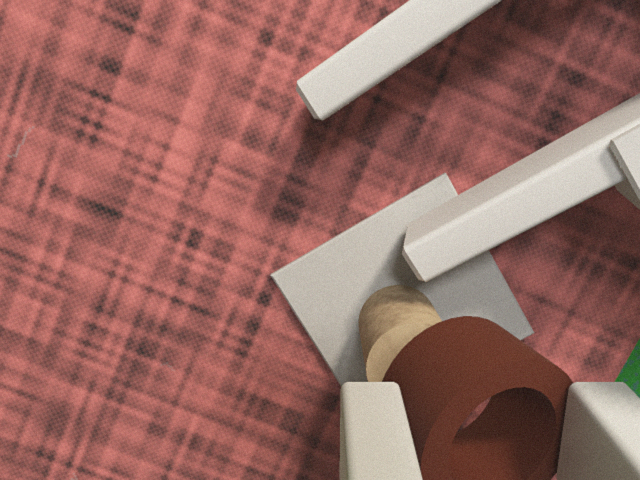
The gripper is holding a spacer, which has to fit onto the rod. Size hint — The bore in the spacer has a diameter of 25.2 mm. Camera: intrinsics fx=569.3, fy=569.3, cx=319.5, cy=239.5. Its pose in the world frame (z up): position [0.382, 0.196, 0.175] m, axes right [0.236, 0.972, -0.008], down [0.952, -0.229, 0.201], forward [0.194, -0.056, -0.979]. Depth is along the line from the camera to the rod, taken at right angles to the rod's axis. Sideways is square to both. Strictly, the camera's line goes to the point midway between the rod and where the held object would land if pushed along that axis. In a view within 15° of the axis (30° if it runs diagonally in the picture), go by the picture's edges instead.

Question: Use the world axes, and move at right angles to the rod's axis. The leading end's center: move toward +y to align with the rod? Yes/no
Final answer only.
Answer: No
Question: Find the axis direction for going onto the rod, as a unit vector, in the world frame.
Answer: [0.00, 0.00, -1.00]
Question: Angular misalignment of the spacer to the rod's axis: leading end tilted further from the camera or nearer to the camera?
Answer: Nearer
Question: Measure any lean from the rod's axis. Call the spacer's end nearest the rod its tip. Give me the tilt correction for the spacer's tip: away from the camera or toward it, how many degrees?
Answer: Away from the camera, 14°
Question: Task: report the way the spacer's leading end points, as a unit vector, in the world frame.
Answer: [-0.19, -0.31, -0.93]
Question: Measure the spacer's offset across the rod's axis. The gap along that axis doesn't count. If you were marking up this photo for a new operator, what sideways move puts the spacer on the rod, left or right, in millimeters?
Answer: Left, 6 mm
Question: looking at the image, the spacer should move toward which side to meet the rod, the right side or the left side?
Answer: the left side
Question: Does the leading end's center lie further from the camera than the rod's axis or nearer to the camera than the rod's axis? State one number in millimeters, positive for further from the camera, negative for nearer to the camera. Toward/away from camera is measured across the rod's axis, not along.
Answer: 0
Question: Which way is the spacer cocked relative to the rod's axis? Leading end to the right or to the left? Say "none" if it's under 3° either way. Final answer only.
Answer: Left
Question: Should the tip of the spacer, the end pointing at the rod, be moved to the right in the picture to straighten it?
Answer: Yes
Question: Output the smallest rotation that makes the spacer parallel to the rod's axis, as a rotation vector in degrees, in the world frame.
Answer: [18, -11, 0]
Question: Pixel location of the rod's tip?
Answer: (414,368)
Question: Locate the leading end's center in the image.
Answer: (449,390)
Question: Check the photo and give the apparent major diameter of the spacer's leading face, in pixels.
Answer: 162
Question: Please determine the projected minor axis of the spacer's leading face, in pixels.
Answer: 119
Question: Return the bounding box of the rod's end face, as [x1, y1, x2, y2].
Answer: [366, 323, 461, 412]
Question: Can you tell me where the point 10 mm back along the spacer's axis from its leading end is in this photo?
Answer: (475,415)
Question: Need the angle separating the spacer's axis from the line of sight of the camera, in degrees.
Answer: 46
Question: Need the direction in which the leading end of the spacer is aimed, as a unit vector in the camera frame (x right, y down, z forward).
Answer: [-0.34, -0.30, 0.89]
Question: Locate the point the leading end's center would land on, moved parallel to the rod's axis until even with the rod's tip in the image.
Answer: (435,359)
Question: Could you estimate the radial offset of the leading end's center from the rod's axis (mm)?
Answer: 6
